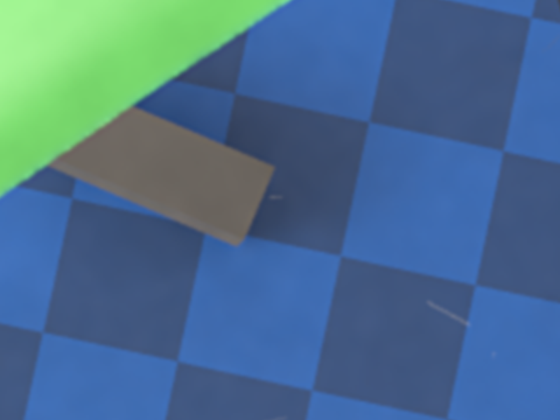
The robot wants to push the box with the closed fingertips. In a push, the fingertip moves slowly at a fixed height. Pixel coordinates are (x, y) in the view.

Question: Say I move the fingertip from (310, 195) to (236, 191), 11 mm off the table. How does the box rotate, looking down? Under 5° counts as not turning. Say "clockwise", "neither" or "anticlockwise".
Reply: neither
